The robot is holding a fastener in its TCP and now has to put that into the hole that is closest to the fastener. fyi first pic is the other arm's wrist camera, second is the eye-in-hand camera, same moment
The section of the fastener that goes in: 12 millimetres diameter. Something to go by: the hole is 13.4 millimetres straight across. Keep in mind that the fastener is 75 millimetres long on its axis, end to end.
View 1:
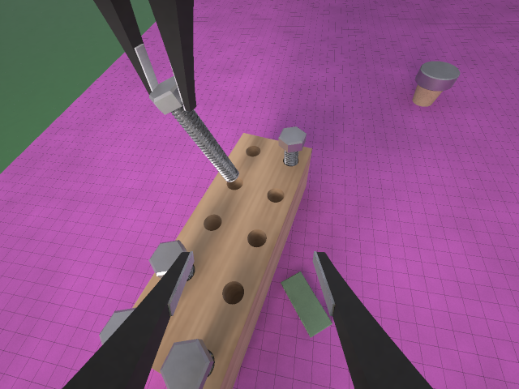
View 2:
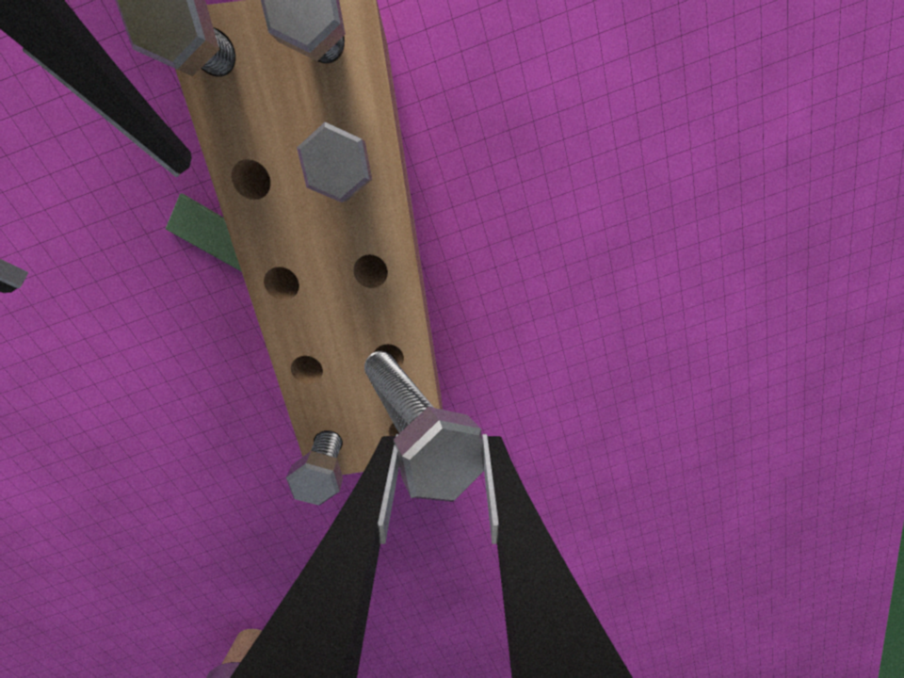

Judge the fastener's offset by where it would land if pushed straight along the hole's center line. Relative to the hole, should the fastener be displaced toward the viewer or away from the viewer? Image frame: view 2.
Away from the viewer
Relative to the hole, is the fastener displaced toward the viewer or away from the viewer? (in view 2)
Toward the viewer
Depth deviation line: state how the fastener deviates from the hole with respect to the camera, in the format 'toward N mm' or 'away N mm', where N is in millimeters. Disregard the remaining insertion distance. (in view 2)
toward 3 mm
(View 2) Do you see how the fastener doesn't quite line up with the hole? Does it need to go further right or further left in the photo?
It needs to go further right.
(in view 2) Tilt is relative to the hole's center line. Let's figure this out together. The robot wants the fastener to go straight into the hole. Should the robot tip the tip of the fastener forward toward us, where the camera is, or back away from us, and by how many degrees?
Forward toward us, 11 degrees.
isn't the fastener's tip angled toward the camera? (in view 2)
no
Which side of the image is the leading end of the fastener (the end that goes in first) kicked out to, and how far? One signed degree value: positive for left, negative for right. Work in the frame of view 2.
15°
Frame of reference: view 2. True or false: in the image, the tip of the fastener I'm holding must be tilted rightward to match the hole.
True
